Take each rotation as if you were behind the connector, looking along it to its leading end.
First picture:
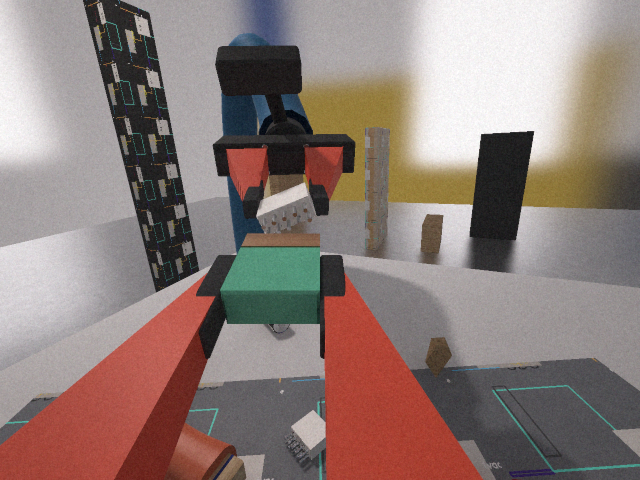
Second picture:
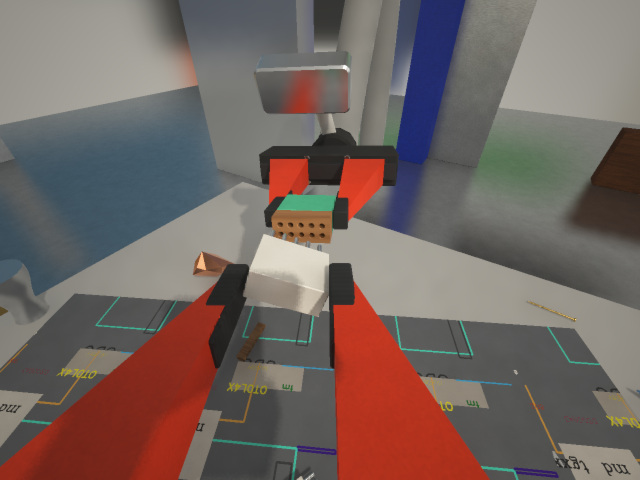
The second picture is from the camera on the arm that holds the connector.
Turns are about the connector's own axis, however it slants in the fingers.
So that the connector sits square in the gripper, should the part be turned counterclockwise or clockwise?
Counterclockwise
